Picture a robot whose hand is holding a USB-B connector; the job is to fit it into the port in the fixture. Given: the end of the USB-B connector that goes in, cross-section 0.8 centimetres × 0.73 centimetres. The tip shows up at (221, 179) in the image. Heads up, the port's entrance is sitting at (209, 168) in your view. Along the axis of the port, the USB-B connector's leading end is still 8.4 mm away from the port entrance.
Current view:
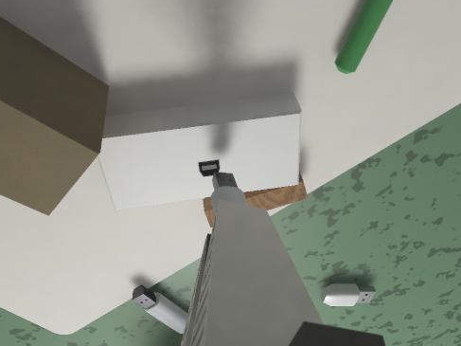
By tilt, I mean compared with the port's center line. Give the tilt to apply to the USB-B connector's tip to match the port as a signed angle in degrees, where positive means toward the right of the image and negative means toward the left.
+5°
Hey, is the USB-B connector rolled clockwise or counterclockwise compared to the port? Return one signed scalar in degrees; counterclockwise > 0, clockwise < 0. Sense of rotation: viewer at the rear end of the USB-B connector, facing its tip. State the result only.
-19
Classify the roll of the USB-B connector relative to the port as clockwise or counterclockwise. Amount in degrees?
19 degrees clockwise
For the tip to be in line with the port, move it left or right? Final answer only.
Left
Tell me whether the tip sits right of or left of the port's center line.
Right
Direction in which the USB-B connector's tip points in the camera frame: [-0.21, -0.61, 0.76]
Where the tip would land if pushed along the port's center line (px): (219, 167)
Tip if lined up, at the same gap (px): (211, 180)
